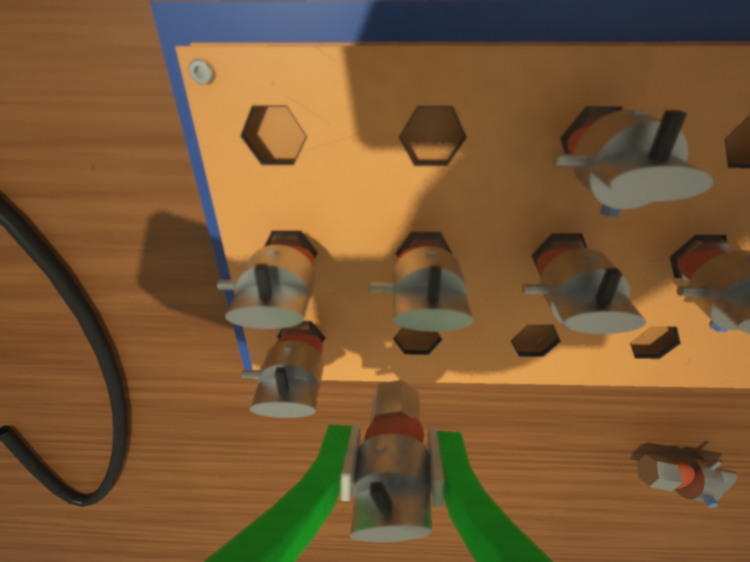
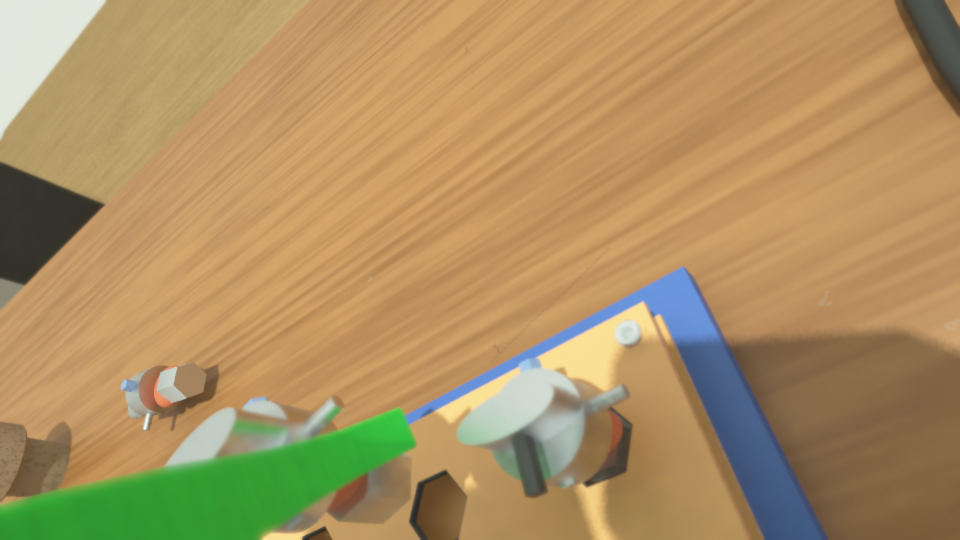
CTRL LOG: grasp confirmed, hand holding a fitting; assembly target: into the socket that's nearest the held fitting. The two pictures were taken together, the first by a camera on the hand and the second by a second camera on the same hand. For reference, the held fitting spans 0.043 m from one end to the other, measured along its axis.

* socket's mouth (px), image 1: (417,339)
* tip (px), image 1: (395,395)
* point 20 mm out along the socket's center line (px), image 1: (421,379)
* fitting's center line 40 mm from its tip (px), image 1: (390,522)
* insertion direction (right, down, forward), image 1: [0.03, -0.57, 0.82]
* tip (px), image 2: (386,482)
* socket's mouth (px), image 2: (437,509)
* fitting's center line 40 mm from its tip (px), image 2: (209,458)
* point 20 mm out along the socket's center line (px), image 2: (376,504)
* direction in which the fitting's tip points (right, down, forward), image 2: [0.56, 0.36, 0.75]
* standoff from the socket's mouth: 25.6 mm
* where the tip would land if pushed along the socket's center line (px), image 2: (463,492)
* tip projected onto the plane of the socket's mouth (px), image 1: (394,341)
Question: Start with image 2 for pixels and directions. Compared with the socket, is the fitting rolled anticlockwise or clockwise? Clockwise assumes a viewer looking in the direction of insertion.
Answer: anticlockwise
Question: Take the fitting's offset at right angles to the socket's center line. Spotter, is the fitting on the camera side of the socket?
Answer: Yes
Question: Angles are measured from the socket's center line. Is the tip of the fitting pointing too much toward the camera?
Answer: No
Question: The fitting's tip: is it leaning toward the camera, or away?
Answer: away
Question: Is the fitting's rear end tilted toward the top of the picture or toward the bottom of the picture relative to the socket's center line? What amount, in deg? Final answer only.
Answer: 0°
